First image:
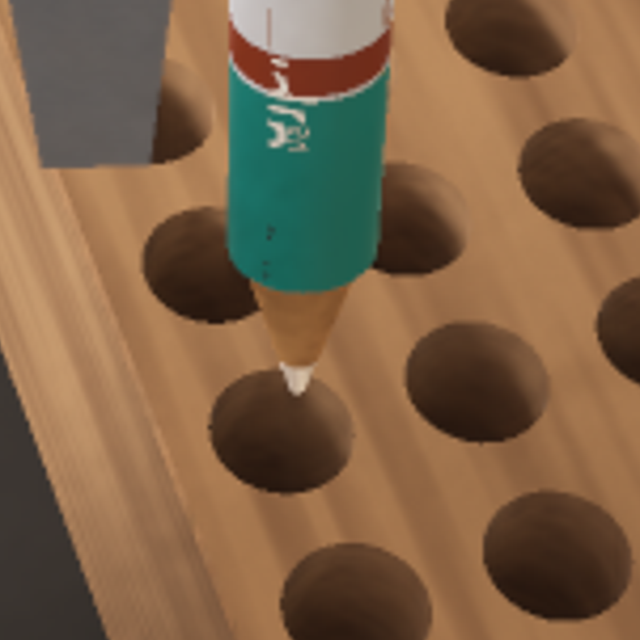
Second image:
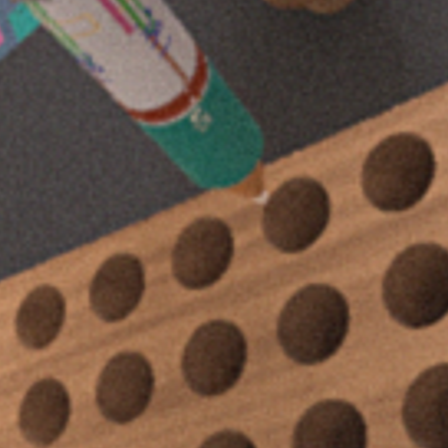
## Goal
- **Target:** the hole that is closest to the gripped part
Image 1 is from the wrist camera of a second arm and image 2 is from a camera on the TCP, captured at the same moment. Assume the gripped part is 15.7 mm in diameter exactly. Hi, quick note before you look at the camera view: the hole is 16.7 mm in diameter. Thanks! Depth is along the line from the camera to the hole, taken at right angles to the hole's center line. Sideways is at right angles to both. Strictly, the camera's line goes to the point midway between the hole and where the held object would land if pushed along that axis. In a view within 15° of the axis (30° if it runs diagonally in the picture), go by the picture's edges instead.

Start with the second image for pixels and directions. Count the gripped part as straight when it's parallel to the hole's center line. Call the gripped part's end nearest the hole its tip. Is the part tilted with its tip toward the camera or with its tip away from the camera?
It's tilted 8° with its tip away from the camera.
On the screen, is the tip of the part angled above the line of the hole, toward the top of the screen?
No
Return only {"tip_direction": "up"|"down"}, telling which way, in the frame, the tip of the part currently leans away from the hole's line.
{"tip_direction": "down"}
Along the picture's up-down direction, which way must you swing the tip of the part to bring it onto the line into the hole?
Upward
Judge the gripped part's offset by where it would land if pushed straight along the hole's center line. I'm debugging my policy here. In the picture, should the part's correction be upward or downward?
Upward
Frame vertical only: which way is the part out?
Toward the bottom
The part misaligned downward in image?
Yes
